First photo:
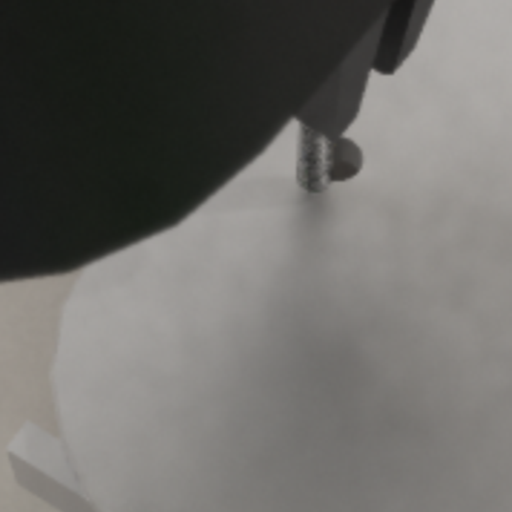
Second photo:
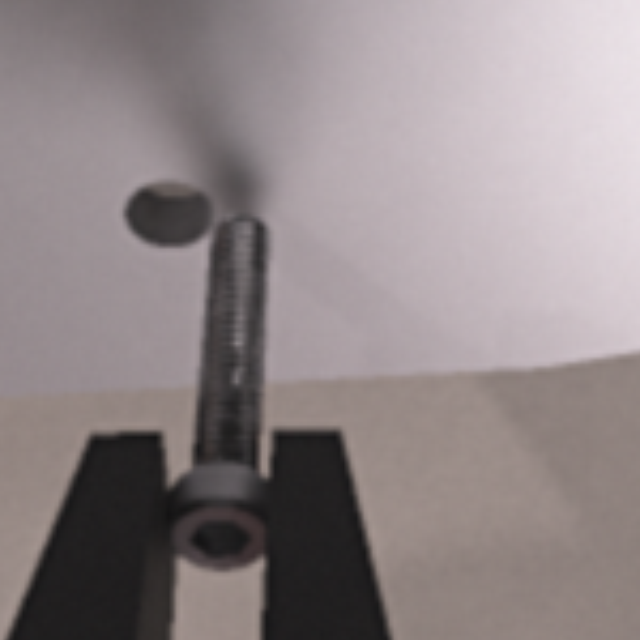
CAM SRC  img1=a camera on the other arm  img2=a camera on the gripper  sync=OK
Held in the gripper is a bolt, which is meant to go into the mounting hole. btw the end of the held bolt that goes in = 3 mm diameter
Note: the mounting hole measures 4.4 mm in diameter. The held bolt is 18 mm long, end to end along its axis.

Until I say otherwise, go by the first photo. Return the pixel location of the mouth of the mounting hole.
(337, 158)

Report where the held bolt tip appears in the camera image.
(314, 179)

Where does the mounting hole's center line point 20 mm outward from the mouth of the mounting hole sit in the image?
(348, 16)

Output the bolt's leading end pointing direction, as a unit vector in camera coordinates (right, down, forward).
[0.00, 0.40, 0.92]

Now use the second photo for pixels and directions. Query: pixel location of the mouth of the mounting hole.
(169, 215)

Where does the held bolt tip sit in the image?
(241, 234)

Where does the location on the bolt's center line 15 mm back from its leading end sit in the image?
(224, 476)

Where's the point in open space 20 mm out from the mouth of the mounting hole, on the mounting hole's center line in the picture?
(135, 544)

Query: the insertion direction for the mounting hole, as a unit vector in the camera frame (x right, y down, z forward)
[-0.01, -0.56, 0.83]

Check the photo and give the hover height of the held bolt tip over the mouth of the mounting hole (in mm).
1.5 mm

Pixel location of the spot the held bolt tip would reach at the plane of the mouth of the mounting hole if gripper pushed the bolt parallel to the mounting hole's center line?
(242, 212)

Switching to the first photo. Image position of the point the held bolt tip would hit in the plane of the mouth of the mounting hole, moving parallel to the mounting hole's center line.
(313, 188)
